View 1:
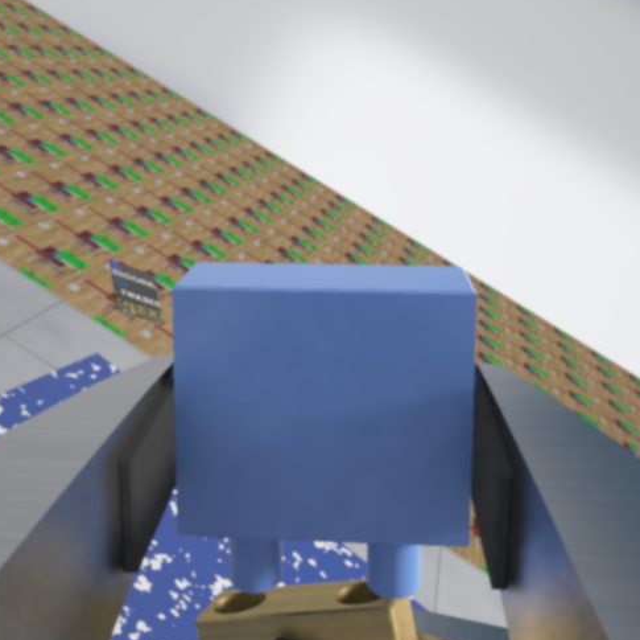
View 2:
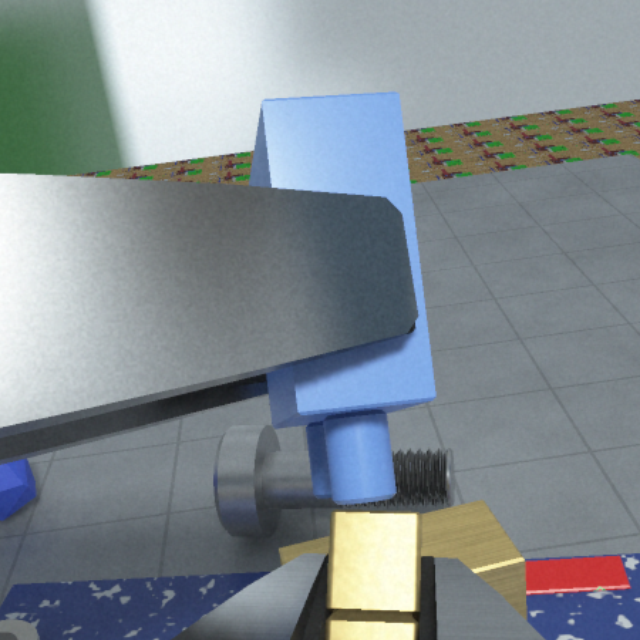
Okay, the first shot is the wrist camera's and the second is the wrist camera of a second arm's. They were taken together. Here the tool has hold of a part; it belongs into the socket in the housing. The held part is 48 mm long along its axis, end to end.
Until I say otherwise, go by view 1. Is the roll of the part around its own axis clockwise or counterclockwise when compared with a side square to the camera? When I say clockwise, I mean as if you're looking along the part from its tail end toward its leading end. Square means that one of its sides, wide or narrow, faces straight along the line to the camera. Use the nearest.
Clockwise
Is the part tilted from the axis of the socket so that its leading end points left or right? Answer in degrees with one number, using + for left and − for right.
10
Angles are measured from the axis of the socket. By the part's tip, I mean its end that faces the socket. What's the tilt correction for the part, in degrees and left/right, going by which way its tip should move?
10° right
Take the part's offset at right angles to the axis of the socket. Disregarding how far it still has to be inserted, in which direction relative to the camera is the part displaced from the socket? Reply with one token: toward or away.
toward
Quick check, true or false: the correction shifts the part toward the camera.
False
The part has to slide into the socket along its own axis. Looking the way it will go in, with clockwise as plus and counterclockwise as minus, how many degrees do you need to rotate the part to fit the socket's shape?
+12°
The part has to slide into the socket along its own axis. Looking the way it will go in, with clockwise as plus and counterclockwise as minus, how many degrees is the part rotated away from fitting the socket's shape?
-12°
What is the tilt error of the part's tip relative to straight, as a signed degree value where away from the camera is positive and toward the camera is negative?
+13°
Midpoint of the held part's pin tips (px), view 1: [324, 583]
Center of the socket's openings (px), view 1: [300, 597]
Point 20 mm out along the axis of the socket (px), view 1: [276, 472]
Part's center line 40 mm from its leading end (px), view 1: [325, 331]
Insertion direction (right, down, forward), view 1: [0.19, 0.98, -0.06]
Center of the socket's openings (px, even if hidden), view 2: [380, 529]
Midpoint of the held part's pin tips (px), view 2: [352, 498]
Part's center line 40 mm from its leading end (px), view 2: [318, 211]
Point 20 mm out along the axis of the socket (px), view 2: [385, 394]
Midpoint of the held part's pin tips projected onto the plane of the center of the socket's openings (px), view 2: [351, 522]
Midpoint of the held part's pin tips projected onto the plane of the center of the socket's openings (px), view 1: [328, 605]
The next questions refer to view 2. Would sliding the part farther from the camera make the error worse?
No
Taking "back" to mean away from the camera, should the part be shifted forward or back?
back
